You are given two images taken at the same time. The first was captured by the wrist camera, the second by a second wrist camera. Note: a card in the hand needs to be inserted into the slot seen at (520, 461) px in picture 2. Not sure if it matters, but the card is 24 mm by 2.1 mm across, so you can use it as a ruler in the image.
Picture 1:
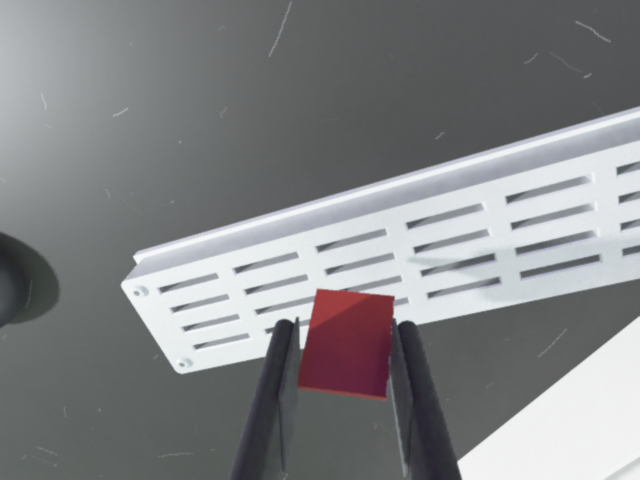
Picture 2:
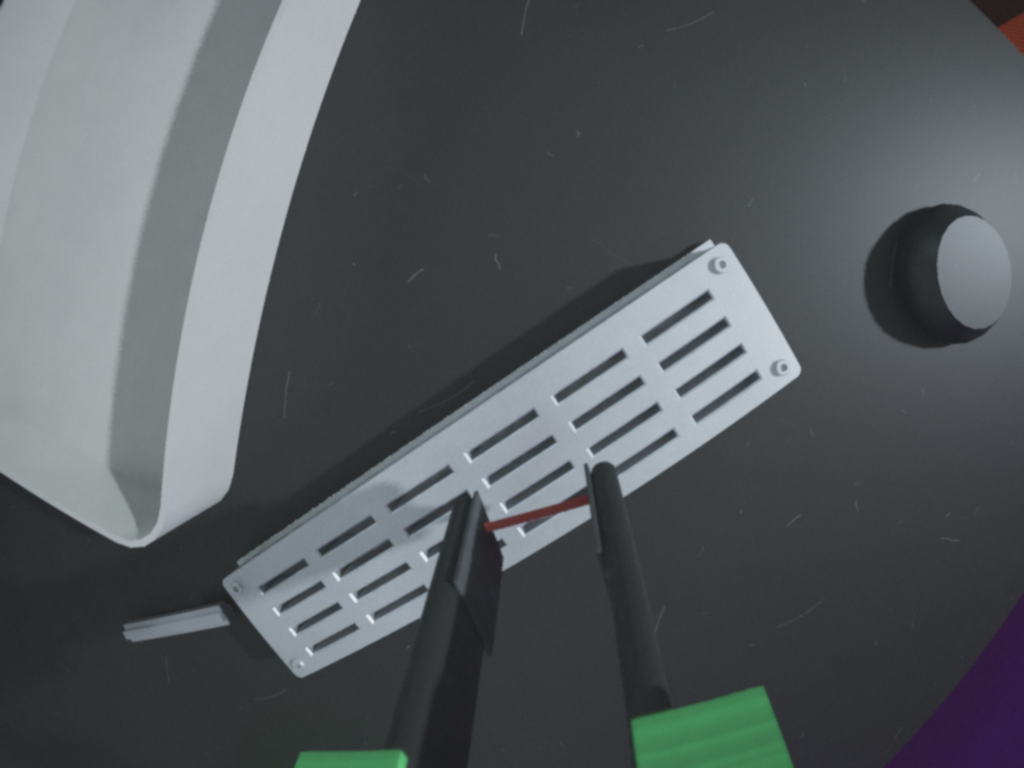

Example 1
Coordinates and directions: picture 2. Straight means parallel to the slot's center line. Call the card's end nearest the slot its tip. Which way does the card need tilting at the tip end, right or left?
Left

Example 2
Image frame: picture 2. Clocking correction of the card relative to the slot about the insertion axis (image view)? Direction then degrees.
CCW 18 deg

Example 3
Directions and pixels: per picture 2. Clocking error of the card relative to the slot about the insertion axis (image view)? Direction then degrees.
CW 18 deg

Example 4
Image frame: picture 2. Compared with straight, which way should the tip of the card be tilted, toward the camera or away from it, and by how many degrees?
Toward the camera, 20°

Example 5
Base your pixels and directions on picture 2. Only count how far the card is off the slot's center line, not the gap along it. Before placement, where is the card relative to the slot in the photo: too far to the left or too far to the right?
It's too far to the right.

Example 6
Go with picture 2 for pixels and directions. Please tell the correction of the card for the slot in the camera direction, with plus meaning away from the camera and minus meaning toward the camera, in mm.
-9 mm

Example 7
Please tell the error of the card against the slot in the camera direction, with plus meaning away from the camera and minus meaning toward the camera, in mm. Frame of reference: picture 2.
+9 mm

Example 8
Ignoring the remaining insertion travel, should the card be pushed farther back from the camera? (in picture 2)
No.
